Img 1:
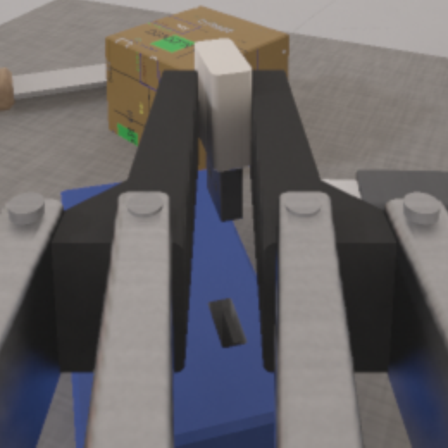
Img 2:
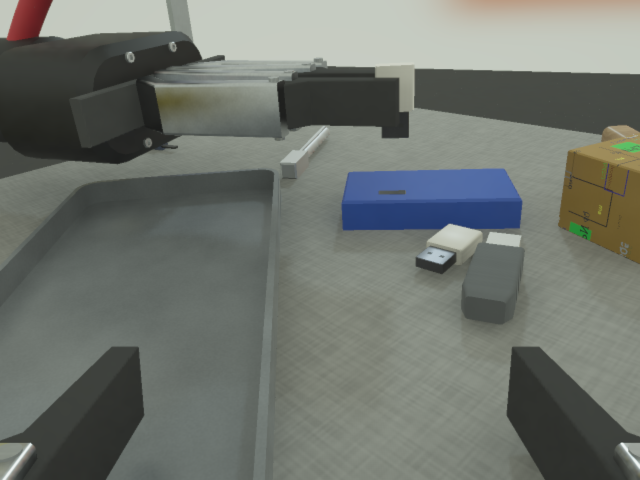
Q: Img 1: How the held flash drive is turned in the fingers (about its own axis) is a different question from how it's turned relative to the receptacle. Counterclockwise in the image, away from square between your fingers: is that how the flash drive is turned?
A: Yes

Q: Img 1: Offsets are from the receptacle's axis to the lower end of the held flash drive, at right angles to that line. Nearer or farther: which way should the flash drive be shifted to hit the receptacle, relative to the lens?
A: Nearer

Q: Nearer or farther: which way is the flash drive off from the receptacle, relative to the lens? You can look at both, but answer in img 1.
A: Farther

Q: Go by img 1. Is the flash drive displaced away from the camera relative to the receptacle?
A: Yes
